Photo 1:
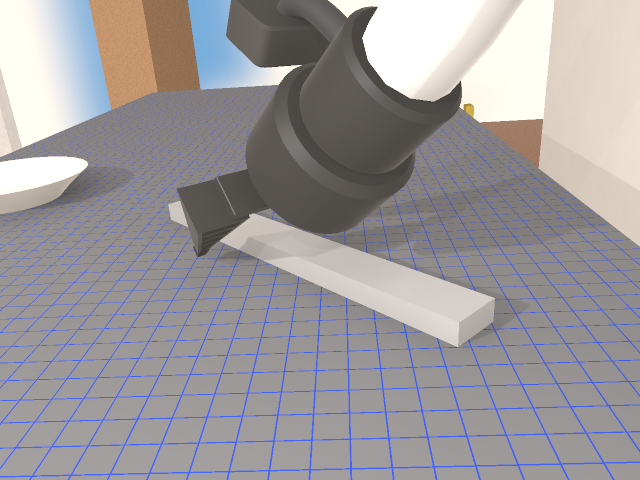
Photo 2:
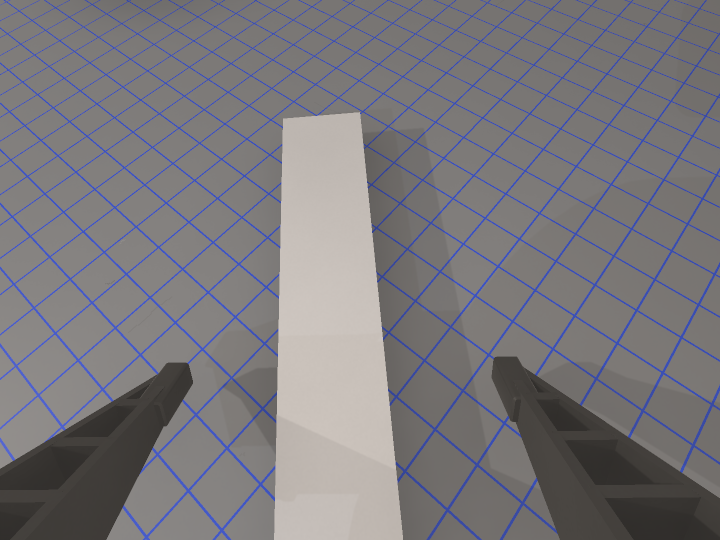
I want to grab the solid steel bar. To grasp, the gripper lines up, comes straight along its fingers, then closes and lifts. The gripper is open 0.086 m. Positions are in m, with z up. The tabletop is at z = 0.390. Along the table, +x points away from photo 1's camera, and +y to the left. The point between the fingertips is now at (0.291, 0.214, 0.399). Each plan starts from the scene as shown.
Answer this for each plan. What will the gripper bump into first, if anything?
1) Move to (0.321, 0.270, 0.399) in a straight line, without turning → Nothing
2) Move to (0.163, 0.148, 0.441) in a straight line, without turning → Nothing
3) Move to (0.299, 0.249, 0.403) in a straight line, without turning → Nothing
